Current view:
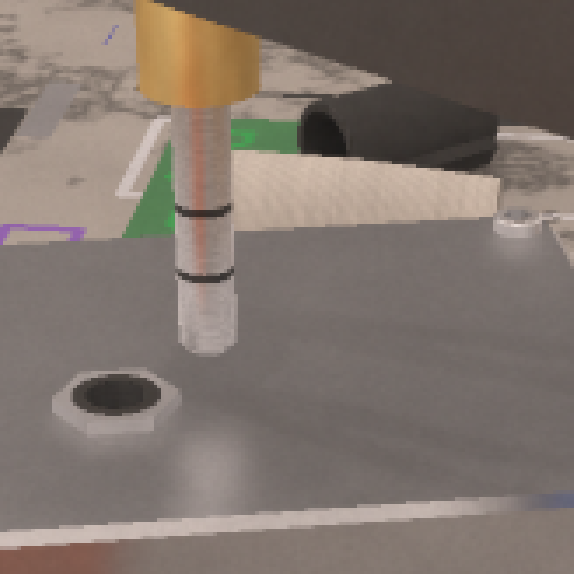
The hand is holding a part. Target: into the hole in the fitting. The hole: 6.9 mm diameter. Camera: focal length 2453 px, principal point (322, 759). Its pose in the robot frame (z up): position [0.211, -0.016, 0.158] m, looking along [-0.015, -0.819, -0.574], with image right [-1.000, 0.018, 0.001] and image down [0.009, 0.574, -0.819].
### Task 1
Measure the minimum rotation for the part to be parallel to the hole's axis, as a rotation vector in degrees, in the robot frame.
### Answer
[0, 0, 0]
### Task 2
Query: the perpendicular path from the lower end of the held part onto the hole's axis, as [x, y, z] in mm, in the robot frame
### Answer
[10.2, 5.0, 0.0]
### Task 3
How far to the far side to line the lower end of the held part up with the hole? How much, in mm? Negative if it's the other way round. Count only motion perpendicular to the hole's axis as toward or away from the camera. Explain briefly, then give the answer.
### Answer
Leading end at (208, 347), hole at (116, 395)
Gap along the axis ≈ 3.4 mm
Pushed straight in, it lands at (209, 374)
Its miss has a component of 17.7 px to the far side
Scale that way ≈ 3.99 px/mm
Offset = 17.7 / 3.99 = 4.4 mm
Final answer: -4.4
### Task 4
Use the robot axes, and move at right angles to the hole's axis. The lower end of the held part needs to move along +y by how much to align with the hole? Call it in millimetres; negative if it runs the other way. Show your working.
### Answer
Move right ≈ -10.5 mm, along [-1.00, -0.05, 0.00]
Move to the far side ≈ -4.4 mm, along [0.05, -1.00, 0.00]
y: -10.5 × -0.05 + -4.4 × -1.0 = 4.9 mm
Final answer: 4.9
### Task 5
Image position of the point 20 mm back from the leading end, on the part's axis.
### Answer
(203, 176)
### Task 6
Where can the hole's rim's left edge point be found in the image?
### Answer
(85, 396)
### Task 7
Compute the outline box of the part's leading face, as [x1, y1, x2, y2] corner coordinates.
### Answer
[188, 338, 228, 355]
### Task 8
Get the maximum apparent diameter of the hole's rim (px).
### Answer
62 px
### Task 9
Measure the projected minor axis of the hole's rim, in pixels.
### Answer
28 px
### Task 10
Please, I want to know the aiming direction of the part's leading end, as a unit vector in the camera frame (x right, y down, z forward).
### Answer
[0.00, 0.82, 0.57]
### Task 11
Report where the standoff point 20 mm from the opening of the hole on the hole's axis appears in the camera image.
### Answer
(107, 225)
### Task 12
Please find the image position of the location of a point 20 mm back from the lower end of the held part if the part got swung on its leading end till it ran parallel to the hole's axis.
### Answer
(203, 177)
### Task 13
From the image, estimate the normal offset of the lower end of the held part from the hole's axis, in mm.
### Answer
11.4 mm
